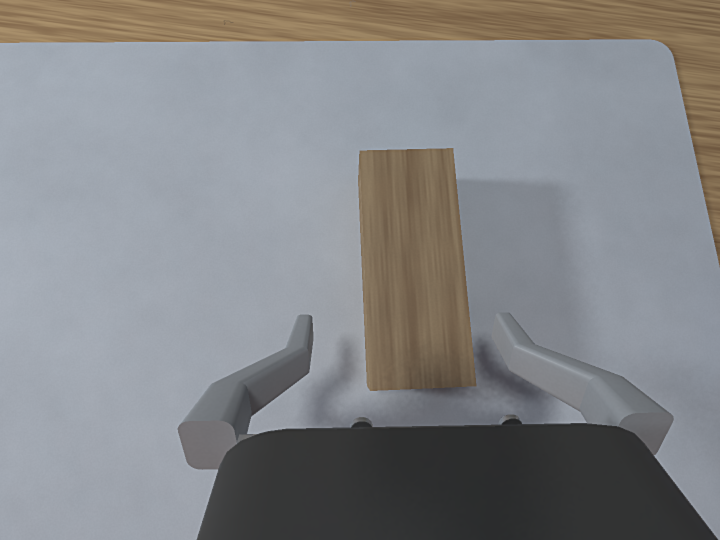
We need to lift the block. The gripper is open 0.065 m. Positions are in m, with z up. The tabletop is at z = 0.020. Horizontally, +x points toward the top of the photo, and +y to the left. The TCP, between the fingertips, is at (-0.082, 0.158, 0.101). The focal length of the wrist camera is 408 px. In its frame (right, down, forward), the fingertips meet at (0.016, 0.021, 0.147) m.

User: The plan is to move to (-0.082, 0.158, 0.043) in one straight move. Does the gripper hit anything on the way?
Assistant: Yes.

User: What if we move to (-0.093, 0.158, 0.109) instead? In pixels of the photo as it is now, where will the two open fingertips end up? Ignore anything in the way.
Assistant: (310, 358) and (503, 355)

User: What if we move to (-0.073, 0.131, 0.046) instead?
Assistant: (377, 316) and (507, 315)

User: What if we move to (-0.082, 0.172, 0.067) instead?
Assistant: (288, 333) and (435, 332)

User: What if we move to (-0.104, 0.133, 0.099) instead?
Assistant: (383, 388) and (564, 385)

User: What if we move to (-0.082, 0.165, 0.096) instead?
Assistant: (296, 329) and (471, 327)

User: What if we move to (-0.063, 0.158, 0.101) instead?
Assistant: (313, 273) and (488, 272)
